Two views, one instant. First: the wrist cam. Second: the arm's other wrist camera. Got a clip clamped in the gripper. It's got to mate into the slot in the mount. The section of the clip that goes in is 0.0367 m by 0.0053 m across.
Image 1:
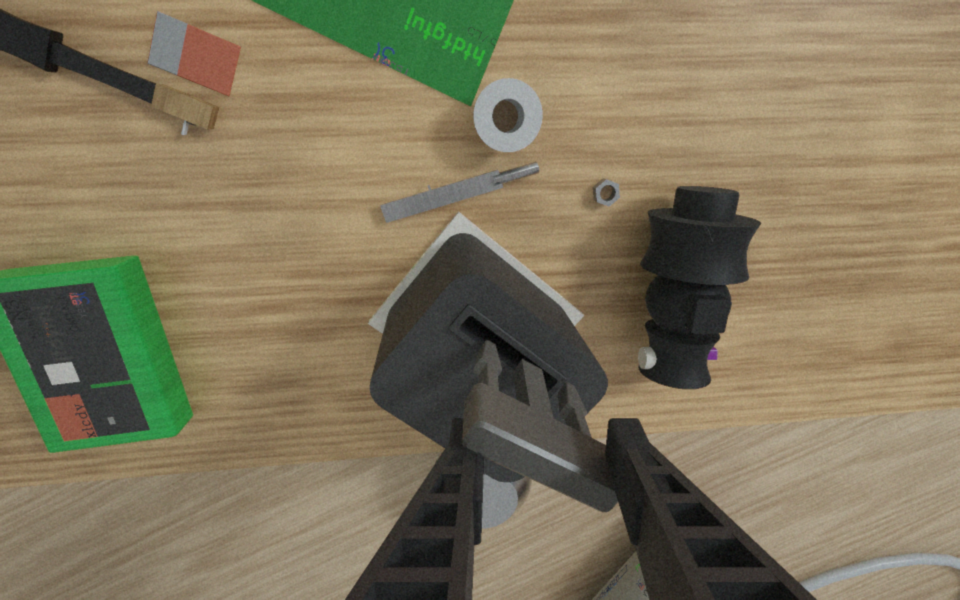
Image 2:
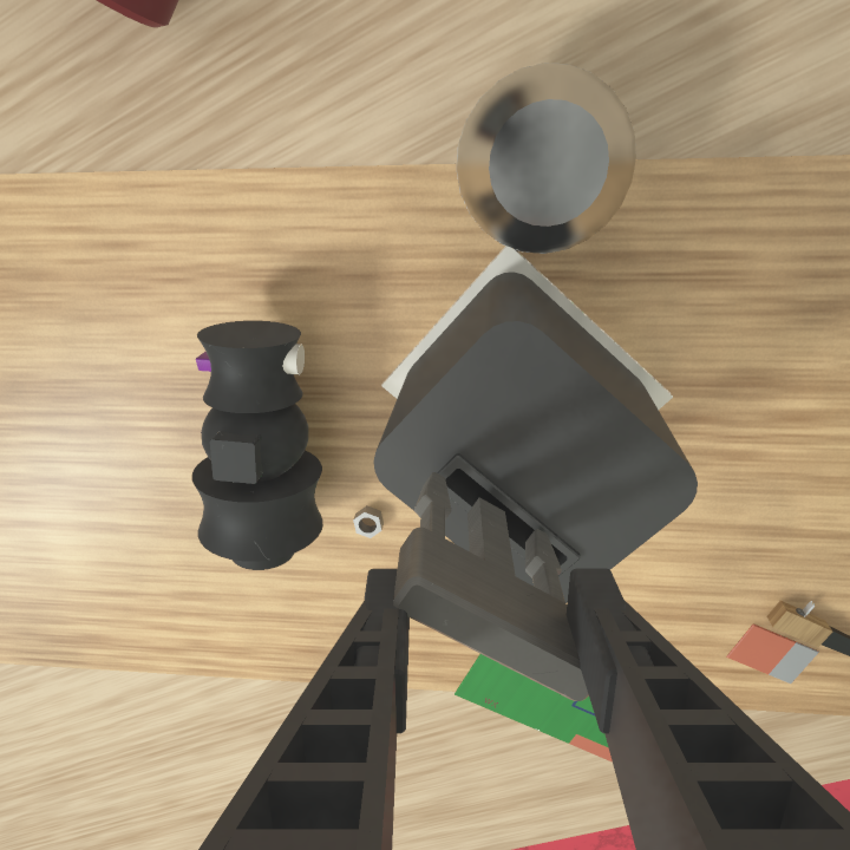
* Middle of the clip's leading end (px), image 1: x=527, y=370
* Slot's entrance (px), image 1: x=509, y=355
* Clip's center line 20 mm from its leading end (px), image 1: x=533, y=404
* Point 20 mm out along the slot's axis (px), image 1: x=519, y=386
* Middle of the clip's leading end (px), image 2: x=486, y=511
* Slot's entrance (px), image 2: x=506, y=521
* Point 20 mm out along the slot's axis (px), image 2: x=507, y=568
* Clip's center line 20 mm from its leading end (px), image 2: x=491, y=557
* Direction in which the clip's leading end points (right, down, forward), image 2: [0.03, -0.37, 0.93]
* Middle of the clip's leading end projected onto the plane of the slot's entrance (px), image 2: x=486, y=505
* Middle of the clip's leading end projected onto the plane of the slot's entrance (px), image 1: x=525, y=366
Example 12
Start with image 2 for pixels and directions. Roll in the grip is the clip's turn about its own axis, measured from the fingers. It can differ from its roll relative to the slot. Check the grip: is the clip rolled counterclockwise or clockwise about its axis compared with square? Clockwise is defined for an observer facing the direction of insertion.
Clockwise
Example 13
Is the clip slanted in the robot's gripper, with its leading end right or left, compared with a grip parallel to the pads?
Right
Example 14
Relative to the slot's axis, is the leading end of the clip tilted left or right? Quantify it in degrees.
Left, 4°
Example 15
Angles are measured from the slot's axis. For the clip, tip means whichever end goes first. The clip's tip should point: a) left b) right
b
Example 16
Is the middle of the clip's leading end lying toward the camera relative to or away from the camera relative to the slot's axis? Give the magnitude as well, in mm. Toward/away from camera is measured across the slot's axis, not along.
Toward, 4.2 mm
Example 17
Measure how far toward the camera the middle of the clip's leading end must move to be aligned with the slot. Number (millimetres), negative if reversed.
-4.2
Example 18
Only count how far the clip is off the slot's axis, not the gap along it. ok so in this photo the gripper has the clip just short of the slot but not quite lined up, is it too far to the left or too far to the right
too far to the left
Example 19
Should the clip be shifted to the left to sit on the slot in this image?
No
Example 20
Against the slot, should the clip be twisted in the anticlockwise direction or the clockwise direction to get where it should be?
clockwise
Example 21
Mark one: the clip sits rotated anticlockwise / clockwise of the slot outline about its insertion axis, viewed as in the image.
anticlockwise
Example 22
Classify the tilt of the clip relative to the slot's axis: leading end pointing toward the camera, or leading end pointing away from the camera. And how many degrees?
Away, 1°
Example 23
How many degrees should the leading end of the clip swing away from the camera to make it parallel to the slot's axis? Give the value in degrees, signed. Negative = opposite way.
-1
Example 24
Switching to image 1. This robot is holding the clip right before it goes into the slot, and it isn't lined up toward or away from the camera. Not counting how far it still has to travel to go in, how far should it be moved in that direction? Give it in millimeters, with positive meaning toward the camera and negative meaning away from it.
+5.3 mm
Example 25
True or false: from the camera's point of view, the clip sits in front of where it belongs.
False
